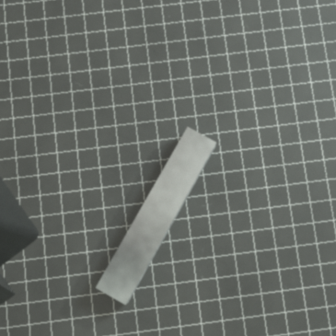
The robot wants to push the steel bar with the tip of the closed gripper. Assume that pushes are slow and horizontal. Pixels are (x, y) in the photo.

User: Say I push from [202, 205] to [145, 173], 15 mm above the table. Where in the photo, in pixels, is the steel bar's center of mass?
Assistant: [158, 214]

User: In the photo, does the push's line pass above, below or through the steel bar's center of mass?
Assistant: Above it

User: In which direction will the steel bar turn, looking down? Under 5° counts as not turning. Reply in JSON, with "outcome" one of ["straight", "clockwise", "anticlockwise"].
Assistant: {"outcome": "anticlockwise"}
